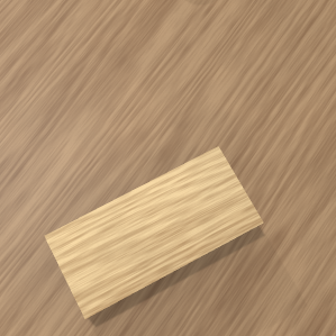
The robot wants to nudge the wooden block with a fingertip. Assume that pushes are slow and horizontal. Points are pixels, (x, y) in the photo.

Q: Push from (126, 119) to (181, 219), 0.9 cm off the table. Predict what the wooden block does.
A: It slides, and turns clockwise by about 35° (seen from above).
